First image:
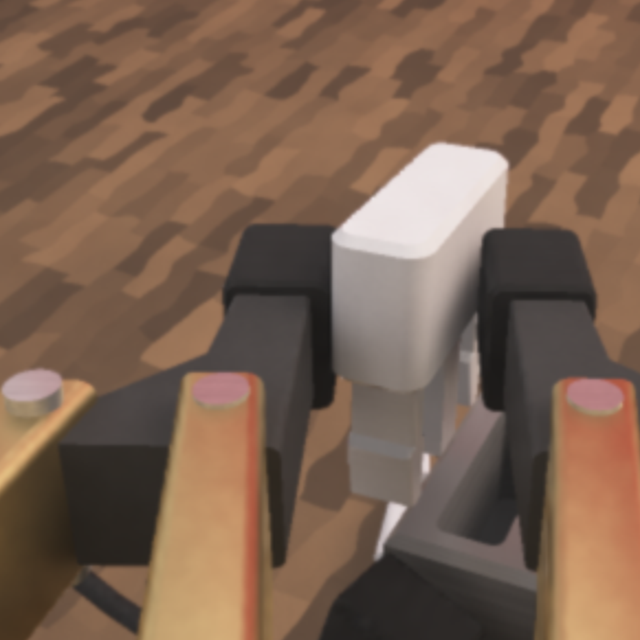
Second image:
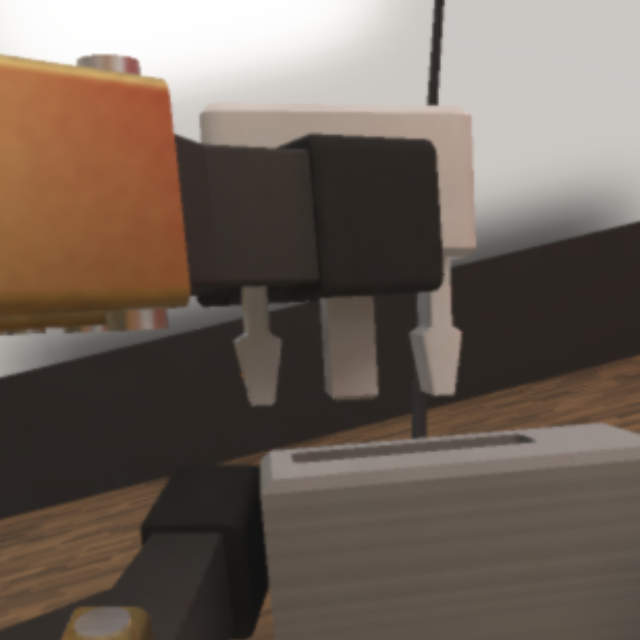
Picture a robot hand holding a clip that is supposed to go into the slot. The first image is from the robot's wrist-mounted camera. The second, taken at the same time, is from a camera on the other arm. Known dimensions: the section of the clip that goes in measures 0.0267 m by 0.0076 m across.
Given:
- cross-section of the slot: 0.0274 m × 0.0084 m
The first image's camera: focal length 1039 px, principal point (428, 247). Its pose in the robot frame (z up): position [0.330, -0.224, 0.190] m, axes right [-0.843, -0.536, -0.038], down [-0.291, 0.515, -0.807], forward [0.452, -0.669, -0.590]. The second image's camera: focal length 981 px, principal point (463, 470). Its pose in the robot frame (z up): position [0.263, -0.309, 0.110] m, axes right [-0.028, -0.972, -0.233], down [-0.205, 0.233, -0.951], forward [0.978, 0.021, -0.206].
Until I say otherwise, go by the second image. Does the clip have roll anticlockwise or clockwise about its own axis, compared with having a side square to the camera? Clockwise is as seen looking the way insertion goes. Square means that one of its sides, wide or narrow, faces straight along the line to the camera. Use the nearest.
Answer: anticlockwise

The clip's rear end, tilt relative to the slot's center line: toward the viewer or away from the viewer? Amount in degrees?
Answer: 0°

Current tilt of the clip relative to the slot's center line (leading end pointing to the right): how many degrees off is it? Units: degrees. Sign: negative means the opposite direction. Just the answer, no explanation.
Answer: -1

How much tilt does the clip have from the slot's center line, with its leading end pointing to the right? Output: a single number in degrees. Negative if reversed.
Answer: -1

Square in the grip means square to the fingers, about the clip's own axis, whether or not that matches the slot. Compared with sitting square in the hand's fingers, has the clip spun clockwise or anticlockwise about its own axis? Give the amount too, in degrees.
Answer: clockwise, 20°

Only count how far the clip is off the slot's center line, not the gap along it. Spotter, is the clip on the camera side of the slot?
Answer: No

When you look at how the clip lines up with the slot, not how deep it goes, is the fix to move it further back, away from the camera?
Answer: No

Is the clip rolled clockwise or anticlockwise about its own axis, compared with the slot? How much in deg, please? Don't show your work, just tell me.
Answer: anticlockwise, 2°
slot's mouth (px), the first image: (504, 468)
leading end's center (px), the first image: (417, 440)
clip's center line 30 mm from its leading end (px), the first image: (427, 214)
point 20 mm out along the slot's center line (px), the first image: (513, 331)
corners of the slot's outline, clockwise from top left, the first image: (506, 403), (565, 417), (500, 548), (432, 528)
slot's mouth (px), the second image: (413, 447)
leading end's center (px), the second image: (351, 397)
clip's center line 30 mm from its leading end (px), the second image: (337, 139)
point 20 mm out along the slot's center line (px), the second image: (401, 269)
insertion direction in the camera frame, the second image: [0.06, 0.98, 0.16]
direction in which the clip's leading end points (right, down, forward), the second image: [0.03, 0.99, 0.17]
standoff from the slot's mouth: 5.5 mm
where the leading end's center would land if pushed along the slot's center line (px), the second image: (354, 442)
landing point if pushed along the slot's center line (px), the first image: (417, 477)
